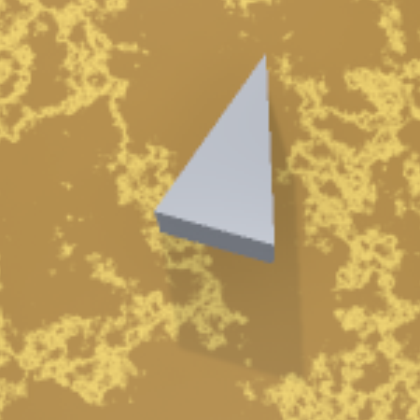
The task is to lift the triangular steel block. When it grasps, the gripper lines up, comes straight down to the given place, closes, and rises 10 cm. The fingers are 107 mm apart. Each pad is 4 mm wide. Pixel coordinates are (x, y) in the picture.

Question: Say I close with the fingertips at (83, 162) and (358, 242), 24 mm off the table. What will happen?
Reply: It's held firmly, and lifts cleanly.
